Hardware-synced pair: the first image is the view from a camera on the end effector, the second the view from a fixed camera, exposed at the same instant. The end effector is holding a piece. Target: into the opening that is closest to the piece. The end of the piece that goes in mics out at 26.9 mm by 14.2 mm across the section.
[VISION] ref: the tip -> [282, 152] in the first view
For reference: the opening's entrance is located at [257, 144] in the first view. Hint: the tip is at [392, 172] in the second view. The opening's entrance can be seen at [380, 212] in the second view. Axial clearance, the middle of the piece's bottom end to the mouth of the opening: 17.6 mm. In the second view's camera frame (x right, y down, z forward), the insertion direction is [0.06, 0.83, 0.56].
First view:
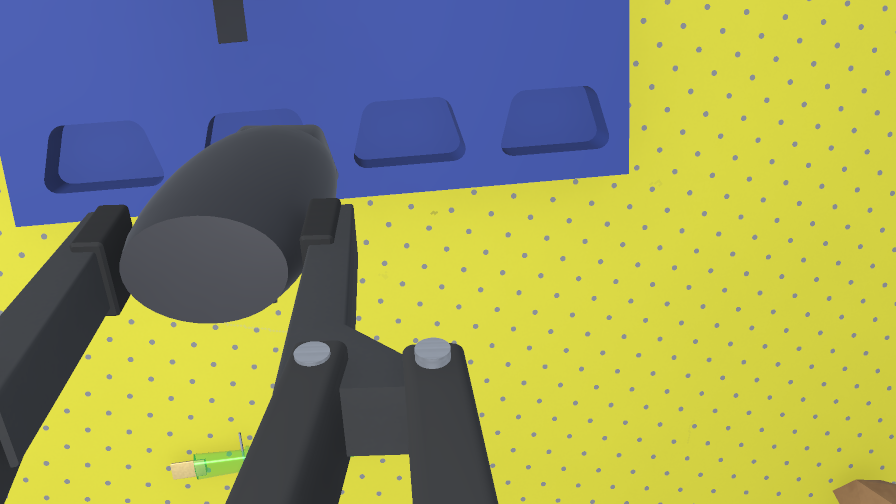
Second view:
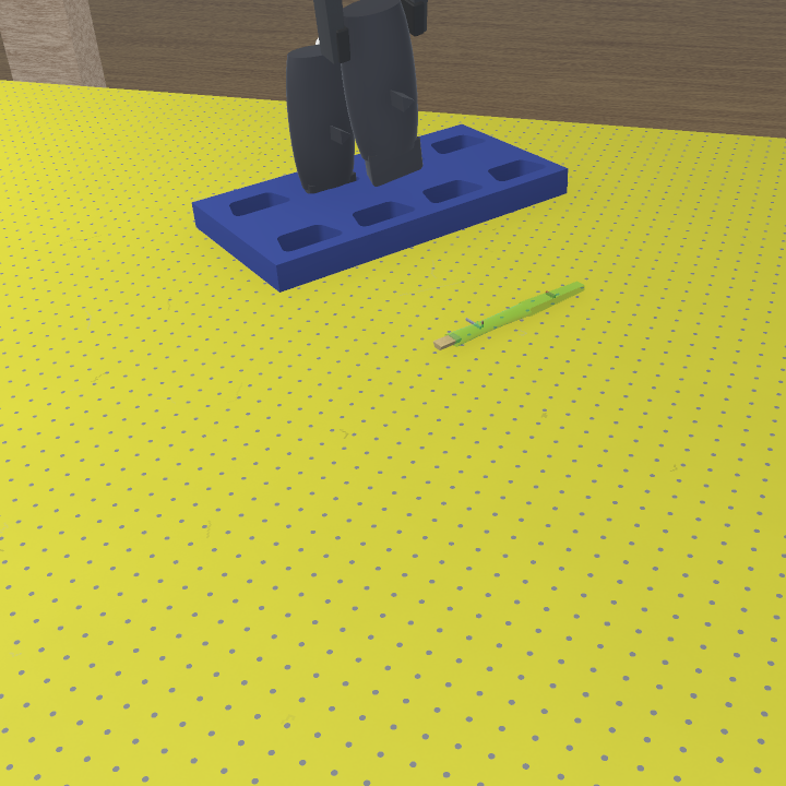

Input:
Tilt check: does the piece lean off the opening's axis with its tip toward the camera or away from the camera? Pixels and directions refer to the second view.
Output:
Away

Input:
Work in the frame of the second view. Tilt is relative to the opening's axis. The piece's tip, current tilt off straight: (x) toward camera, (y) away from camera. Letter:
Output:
y

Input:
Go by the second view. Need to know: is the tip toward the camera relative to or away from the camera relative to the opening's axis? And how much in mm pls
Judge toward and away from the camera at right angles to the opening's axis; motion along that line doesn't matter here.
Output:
Away, 4 mm

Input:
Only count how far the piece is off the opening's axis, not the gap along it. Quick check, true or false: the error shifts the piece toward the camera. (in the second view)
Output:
False

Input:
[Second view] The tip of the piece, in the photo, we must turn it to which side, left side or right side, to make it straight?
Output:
left

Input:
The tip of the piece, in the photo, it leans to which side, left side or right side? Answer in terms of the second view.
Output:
right

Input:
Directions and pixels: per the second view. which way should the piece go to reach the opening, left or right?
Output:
left

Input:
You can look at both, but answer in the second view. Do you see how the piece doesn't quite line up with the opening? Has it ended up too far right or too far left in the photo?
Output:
It's ended up too far right.

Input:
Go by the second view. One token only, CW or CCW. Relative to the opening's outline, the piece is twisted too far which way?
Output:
CW

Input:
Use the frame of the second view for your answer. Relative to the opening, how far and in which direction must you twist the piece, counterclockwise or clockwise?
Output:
Twist it 2.5° counterclockwise.
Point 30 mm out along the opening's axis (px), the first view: [245, 166]
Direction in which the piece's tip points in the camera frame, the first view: [-0.01, -0.36, 0.93]
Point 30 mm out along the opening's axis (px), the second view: [376, 151]
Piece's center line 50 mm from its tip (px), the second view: [378, 68]
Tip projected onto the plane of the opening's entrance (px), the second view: [394, 207]
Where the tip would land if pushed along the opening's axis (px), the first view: [286, 140]

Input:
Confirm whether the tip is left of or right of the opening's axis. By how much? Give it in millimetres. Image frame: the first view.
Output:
Right, 8 mm

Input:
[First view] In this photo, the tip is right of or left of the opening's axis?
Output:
Right
